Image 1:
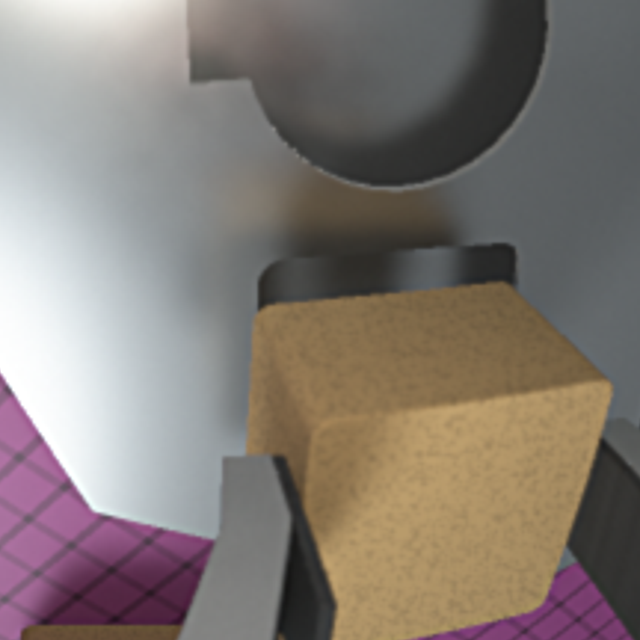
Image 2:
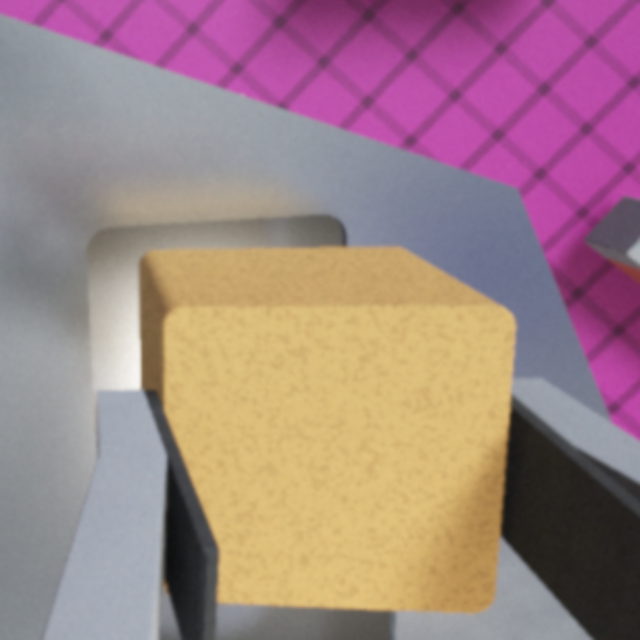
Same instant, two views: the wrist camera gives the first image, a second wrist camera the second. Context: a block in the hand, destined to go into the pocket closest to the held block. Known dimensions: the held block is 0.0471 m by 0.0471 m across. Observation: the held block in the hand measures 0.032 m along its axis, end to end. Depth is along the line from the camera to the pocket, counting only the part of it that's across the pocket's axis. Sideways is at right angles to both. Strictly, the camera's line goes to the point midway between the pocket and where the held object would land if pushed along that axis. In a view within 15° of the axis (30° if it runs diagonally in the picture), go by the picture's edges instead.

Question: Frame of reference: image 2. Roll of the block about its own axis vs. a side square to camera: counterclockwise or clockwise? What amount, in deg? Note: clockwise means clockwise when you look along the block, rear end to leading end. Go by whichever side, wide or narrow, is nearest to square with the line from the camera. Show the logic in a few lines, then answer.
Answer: Across its leading end, its midline runs from (139,371) to (405,372)
Square to the camera, that would run from (158,432) to (388,306)
So it's rolled about 32° clockwise
So: 32° clockwise

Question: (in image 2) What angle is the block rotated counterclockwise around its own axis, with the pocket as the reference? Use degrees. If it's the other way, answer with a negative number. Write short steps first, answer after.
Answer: Across its leading end, its midline runs from (139,371) to (405,372)
Matched to the pocket, that would run from (139,374) to (406,369)
So it's rolled about 1° clockwise
So: -1

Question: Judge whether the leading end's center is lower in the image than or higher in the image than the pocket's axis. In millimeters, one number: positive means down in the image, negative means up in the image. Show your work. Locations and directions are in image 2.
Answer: Leading end at (269,371), pocket at (217,343)
Gap along the axis ≈ 13.3 mm
Pushed straight in, it lands at (246,345)
Its miss has a component of 1.2 px down in the image
Scale that way ≈ 4.74 px/mm
Offset = 1.2 / 4.74 = 0.3 mm
So: +0.3

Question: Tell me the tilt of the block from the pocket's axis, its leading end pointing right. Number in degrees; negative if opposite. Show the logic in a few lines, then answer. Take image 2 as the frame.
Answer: Leading end at (269,371)
30 mm back along its center line: (324,455)
If it were straight, that would be at (341,454)
The difference has a component of 16.5 px left
At about 6.94 px/mm, that's 16.5 / 6.94 = 2.4 mm
Its rear end leans asin(2.4 / 30) = 5° that way, so its leading end points right
So: +5

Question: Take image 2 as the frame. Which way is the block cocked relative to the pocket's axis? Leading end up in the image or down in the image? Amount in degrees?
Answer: 0°
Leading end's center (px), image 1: (376,413)
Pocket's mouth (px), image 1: (385,373)
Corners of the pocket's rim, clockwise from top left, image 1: (257,260), (523,241), (485,463), (251,489)
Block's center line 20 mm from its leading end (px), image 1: (419,482)
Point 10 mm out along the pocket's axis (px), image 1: (401,402)
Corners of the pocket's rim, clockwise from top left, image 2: (85,228), (347,212), (345,454), (96,465)
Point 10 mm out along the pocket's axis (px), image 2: (232,362)
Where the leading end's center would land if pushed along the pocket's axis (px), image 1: (357,373)
